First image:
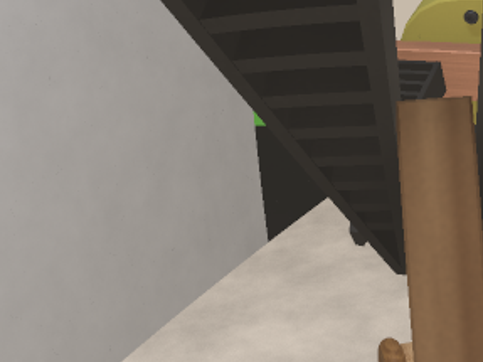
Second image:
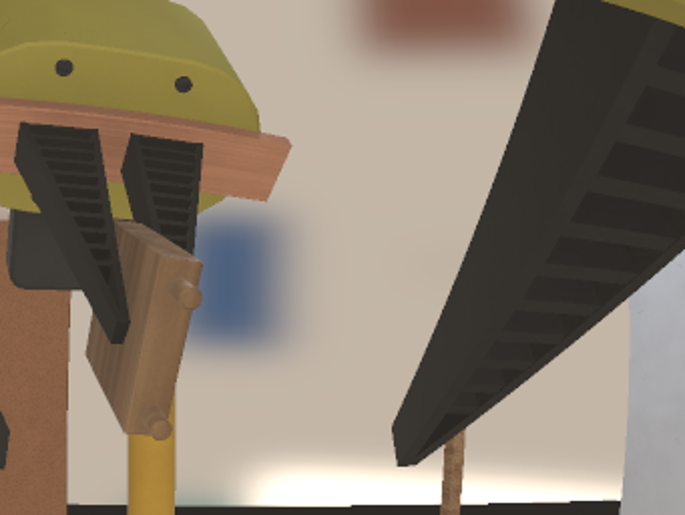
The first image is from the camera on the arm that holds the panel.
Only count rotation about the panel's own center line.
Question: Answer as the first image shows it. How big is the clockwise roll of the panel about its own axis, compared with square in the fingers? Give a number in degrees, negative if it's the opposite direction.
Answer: -4
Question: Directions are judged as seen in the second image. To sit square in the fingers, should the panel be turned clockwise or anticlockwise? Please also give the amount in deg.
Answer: anticlockwise, 4°
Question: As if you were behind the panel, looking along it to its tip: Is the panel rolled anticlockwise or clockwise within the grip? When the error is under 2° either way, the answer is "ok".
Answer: anticlockwise
